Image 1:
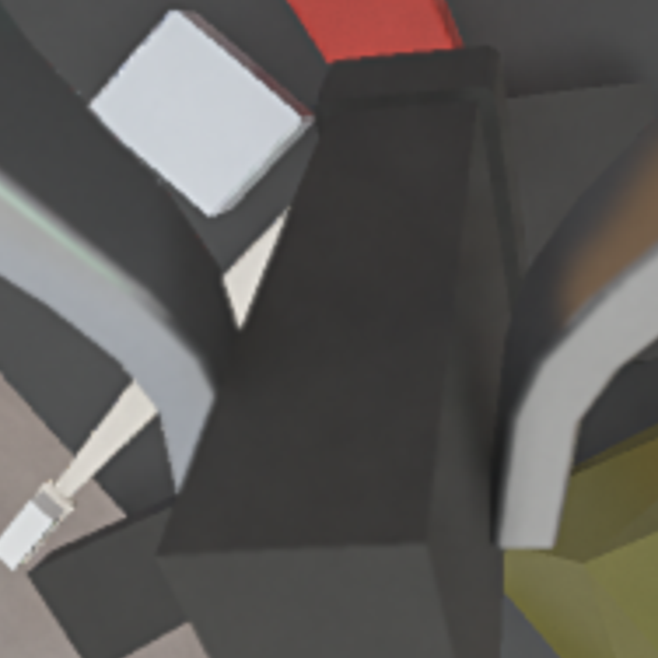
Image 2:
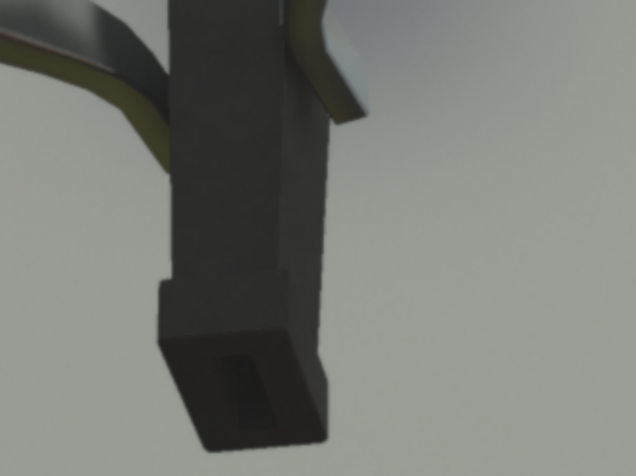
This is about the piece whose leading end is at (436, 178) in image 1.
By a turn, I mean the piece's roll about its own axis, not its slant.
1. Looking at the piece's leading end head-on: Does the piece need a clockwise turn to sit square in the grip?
No

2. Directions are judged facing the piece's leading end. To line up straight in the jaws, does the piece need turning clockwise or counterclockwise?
Counterclockwise

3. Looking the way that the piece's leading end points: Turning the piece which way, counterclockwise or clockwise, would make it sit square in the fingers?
Clockwise
